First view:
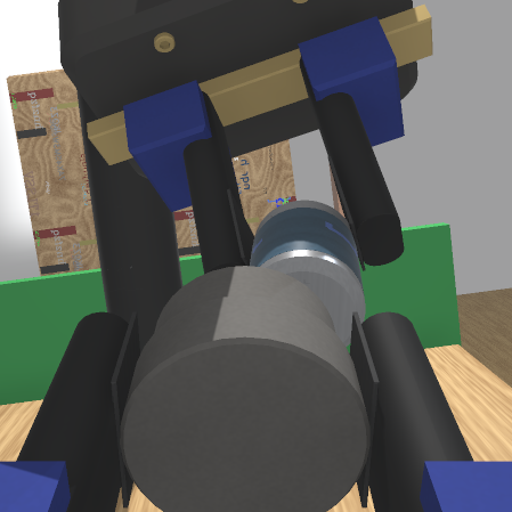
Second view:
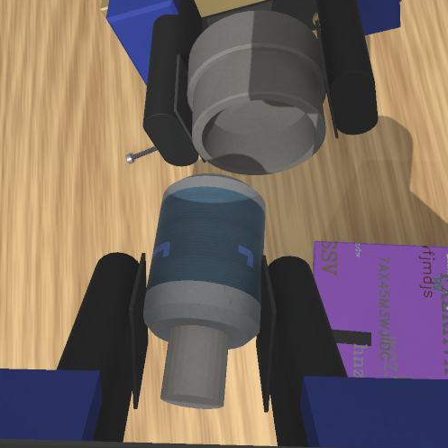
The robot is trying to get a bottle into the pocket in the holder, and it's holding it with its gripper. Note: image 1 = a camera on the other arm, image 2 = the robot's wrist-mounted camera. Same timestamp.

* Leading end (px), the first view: (303, 316)
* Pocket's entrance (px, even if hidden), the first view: (245, 346)
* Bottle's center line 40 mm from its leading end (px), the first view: (304, 226)
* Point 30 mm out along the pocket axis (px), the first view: (245, 266)
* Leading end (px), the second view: (214, 197)
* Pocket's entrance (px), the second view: (258, 138)
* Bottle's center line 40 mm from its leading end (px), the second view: (193, 385)
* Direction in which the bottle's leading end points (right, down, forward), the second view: [0.11, -0.83, 0.54]
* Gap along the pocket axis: 13 mm
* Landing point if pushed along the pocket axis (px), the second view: (214, 151)
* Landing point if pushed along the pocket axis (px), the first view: (310, 355)

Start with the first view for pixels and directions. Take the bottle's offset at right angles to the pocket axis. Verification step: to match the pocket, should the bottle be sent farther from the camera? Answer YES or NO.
NO

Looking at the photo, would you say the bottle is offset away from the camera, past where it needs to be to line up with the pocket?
Yes

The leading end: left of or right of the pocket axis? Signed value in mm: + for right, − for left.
+11

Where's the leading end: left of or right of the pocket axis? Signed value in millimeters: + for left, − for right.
-11

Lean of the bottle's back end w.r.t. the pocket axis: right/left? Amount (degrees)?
Right, 5°

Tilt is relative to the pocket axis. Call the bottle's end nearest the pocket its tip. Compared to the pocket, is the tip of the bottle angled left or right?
Left.

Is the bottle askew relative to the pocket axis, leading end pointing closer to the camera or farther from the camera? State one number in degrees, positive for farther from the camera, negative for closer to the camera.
+1

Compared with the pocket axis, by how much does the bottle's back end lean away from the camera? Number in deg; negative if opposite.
-1

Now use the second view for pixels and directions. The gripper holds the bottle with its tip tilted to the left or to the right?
The tip is tilted to the right.
